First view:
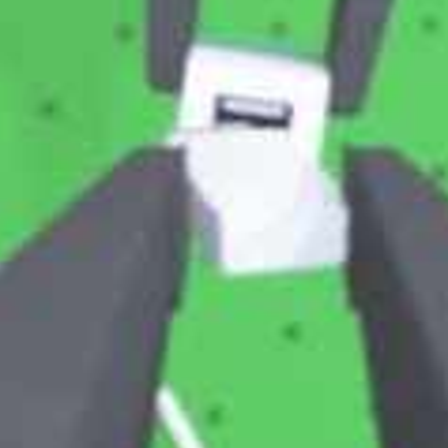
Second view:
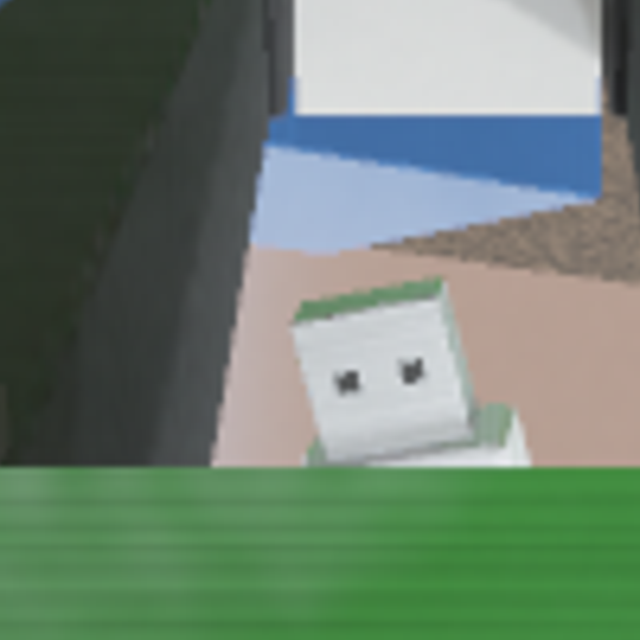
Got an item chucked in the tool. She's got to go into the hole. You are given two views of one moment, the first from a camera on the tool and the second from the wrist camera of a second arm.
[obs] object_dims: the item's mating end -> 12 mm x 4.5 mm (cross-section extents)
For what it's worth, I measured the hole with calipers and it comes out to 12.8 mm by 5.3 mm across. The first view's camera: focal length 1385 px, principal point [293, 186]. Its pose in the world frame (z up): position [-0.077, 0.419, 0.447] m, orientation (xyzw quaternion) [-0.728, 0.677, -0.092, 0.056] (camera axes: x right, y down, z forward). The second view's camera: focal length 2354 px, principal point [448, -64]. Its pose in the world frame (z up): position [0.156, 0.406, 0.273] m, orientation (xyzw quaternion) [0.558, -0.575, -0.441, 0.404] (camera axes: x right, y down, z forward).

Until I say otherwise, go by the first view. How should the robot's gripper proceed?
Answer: Tilt the item's tail end 14° left and 2° toward the top of the picture, pivoting on its leading end. Roll it 8° clockwise, as seen from its tail end. Move the item 6.4 mm right. Then push it straight in.
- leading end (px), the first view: [208, 139]
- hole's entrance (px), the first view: [252, 114]
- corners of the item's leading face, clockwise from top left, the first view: [168, 126], [248, 122], [248, 150], [168, 156]
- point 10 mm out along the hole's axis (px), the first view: [252, 128]
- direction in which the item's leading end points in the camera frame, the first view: [-0.26, -0.30, 0.92]
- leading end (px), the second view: [366, 298]
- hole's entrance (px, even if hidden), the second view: [447, 90]
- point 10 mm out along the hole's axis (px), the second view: [447, 215]
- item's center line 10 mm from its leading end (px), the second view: [397, 415]
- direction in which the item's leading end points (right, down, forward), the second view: [-0.24, -0.95, -0.19]
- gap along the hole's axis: 17.1 mm
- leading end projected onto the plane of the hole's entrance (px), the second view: [365, 87]
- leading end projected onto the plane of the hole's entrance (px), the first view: [212, 114]

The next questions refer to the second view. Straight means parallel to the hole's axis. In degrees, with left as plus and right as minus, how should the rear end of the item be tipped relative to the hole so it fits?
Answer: +14°

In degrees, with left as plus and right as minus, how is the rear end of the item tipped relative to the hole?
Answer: -14°

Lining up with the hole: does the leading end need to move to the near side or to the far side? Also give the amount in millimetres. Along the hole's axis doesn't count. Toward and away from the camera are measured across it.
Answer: near side, 1.0 mm

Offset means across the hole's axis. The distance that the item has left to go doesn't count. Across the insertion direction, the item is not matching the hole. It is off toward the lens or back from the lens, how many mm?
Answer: Back from the lens, 1.0 mm.
